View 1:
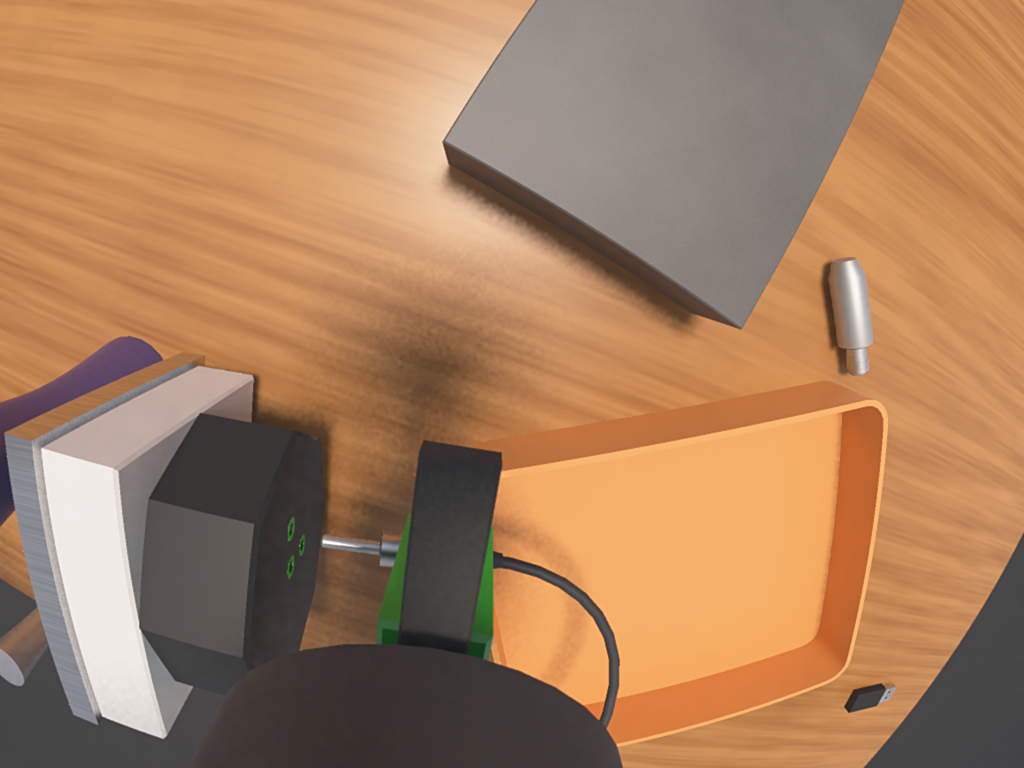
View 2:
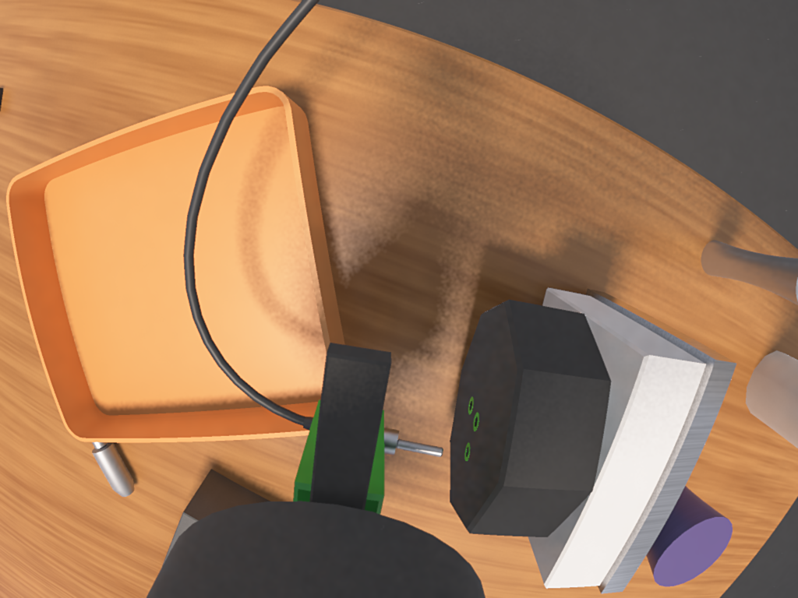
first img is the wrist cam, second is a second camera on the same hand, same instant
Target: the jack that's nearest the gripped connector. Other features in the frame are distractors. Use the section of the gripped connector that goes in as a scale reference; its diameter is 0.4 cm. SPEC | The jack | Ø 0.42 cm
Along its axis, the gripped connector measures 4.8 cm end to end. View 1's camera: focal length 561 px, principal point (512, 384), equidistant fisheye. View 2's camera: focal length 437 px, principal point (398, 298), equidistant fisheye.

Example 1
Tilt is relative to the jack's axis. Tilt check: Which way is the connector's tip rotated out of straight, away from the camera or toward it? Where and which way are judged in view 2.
The tip is rotated 4° toward the camera.
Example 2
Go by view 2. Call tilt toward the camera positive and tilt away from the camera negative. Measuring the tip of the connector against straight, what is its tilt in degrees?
+4°
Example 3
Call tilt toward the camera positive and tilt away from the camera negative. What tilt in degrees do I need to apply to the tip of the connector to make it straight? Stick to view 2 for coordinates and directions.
-4°
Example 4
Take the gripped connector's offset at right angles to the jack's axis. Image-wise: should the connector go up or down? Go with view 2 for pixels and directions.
Up
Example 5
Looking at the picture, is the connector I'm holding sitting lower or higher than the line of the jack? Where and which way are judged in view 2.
lower
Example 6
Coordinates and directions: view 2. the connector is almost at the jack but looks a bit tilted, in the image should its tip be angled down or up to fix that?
its tip should be angled up.
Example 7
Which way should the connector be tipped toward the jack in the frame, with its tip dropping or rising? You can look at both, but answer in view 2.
rising
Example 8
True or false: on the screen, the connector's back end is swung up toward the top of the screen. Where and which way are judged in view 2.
True
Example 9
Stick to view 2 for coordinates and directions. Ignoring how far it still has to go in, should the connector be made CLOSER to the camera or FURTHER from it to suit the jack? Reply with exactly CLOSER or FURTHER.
FURTHER
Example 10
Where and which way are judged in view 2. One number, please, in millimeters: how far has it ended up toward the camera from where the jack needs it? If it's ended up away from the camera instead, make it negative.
+2.5 mm
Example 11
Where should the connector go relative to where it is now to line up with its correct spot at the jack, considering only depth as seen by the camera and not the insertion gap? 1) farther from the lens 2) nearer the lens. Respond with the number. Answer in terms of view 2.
1
